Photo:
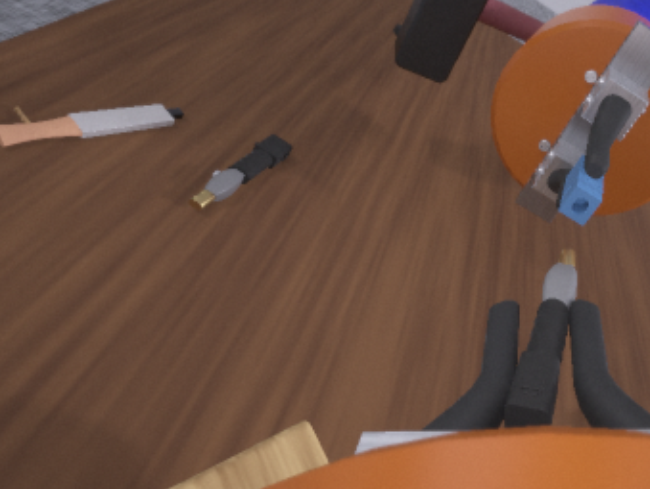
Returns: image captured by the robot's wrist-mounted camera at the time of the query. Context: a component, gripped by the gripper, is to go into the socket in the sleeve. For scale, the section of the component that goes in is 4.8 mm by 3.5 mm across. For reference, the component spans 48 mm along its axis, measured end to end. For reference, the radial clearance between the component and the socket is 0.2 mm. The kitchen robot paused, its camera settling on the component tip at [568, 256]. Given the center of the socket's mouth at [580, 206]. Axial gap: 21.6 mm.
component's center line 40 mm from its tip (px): [535, 391]
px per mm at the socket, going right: 3.6
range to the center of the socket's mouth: 14.2 cm
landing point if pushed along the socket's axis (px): [575, 213]
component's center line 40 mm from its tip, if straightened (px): [546, 390]

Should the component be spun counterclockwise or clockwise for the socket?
Clockwise

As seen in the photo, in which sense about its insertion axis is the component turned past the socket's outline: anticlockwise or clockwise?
anticlockwise

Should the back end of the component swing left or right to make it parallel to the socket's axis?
right

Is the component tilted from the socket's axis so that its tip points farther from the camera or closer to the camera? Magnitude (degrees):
closer, 1 deg

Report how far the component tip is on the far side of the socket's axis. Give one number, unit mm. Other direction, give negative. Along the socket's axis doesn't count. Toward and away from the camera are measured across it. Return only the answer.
2

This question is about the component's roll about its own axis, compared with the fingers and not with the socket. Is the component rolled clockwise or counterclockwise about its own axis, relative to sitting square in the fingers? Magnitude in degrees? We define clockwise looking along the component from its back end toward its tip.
Unclear from this view: probably between 10 deg clockwise and 19 deg counterclockwise. I'd look again from closer, or from another side.

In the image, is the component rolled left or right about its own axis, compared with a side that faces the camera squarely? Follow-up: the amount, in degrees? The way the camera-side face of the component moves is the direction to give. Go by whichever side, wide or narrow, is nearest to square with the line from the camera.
Hard to tell from this view: somewhere between 25 deg left and 4 deg right. I'd look again from closer, or from another side.
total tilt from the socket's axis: 3 deg
